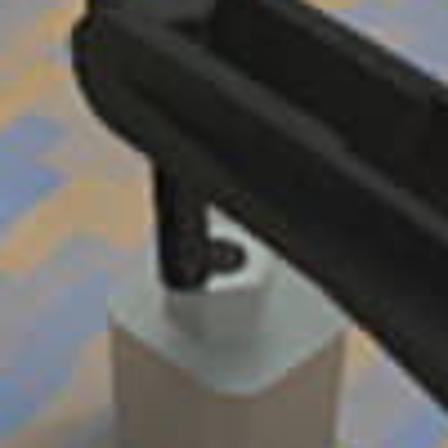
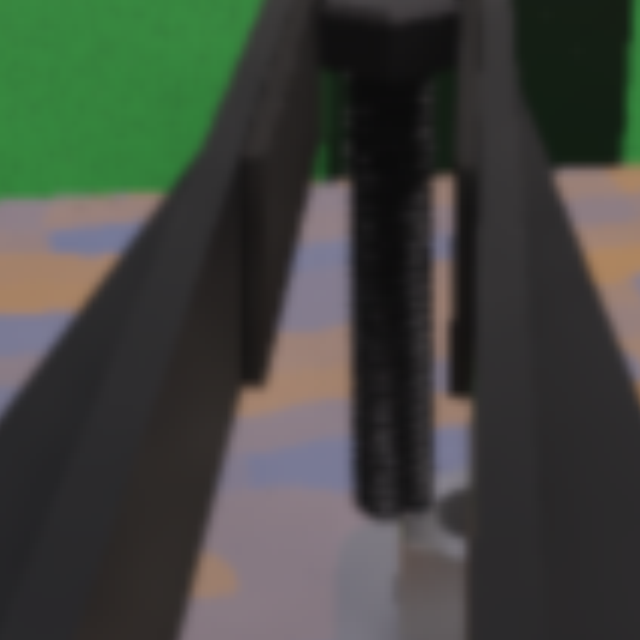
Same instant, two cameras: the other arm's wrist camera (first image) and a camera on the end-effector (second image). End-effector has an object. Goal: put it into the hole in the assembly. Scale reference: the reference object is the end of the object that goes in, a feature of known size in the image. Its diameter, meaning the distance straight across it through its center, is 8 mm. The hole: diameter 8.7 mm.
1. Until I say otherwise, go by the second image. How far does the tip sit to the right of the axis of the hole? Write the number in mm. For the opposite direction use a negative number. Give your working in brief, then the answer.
Tip at (393, 501), hole at (479, 513)
Gap along the axis ≈ 1.7 mm
Pushed straight in, it lands at (393, 518)
Its miss has a component of 85.7 px left
Scale that way ≈ 10.73 px/mm
Offset = 85.7 / 10.73 = 8.0 mm
Final answer: -8.0

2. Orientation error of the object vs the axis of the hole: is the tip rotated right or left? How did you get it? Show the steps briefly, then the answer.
Tip at (393, 501)
30 mm back along its center line: (390, 198)
If it were straight, that would be at (402, 205)
The difference has a component of 12.0 px left
At about 11.29 px/mm, that's 12.0 / 11.29 = 1.1 mm
Its back end leans asin(1.1 / 30) = 2° that way, so its tip points right
Final answer: right

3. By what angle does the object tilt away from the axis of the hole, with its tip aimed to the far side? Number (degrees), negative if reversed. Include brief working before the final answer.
If it were straight, the object would be seen about 56° from end-on
It's seen about 59° from end-on
Its back end leans 59 - 56 = 3° to the far side, so its tip points to the near side
Final answer: -3

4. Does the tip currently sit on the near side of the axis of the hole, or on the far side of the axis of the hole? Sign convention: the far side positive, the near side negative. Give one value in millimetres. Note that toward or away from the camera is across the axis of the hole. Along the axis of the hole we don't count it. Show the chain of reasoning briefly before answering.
The second image: tip at (393, 501), hole at (479, 513)
The first image: tip at (185, 276), hole at (218, 256)
Let g be the gap along the axis, d the offset away from the second image's camera, and s the offset to the right in the second image
s ≈ -8.0 mm
In the second image it looks 0.6 mm out along the axis: 0.83 g + 0.56 d + 0.02 s = 0.6
In the first image it looks -4.8 mm across the axis (right is positive): -0.7 d + 0.72 s = -4.8
Solving: g = 1.8 mm, d = -1.4 mm
Final answer: -1.4
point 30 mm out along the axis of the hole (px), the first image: (224, 95)
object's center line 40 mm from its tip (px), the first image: (170, 50)
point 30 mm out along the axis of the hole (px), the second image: (491, 220)
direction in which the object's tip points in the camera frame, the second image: [0.01, 0.97, 0.23]
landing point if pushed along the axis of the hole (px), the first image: (185, 285)

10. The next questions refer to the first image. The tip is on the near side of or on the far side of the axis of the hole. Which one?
near side

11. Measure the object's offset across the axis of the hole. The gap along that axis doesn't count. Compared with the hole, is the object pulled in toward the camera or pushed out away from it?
Pulled in
